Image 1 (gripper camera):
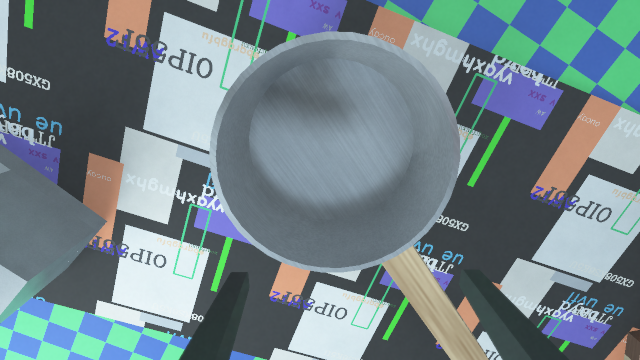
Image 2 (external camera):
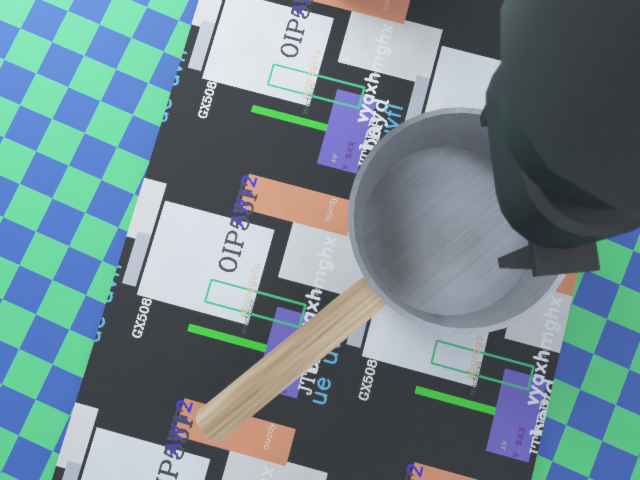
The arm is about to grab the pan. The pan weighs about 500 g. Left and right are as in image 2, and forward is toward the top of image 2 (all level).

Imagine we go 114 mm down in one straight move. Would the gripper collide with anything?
No.
